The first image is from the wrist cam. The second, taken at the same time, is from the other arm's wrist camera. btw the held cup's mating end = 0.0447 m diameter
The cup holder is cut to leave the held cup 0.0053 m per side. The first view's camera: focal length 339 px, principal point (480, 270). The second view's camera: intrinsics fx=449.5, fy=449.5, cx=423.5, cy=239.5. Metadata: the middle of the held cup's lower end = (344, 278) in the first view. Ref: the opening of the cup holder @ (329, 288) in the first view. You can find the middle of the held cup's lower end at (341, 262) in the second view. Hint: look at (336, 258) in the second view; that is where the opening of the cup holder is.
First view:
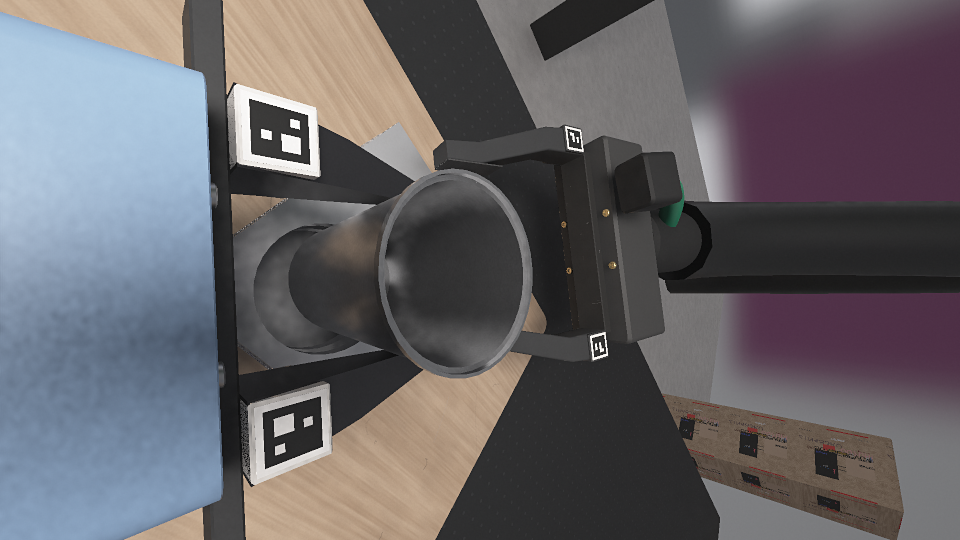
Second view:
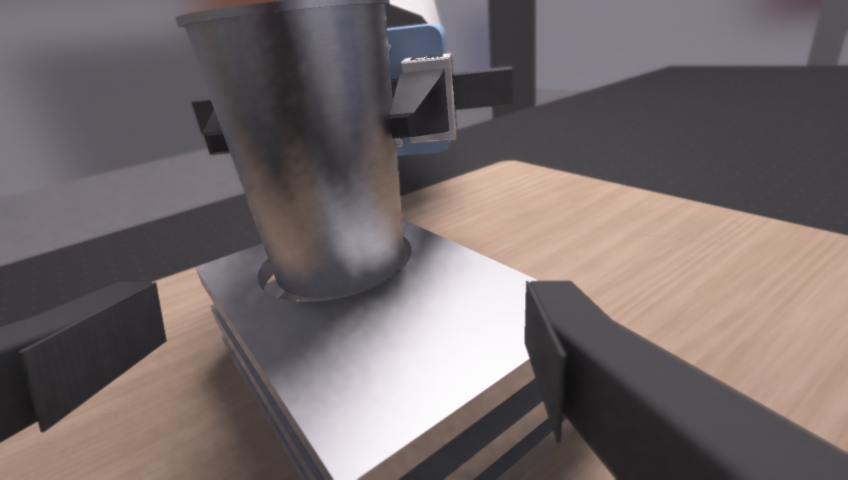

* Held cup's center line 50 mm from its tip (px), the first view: (410, 275)
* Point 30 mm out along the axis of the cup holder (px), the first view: (363, 288)
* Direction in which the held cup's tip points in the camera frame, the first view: [-0.71, 0.04, 0.70]
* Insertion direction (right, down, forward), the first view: [-0.71, 0.04, 0.70]
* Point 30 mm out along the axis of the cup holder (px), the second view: (318, 179)
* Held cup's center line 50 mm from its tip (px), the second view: (310, 116)
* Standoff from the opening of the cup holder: 0.002 m
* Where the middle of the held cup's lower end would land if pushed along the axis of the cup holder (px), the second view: (342, 266)
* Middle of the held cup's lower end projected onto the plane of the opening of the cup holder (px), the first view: (343, 278)

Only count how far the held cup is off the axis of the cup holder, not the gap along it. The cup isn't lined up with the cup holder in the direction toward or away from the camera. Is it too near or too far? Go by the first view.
Too far

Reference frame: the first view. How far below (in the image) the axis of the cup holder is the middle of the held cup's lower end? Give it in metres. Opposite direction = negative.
-0.004

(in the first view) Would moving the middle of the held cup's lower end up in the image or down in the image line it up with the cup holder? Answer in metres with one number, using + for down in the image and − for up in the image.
0.004

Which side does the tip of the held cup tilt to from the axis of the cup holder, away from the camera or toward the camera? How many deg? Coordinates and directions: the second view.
0°
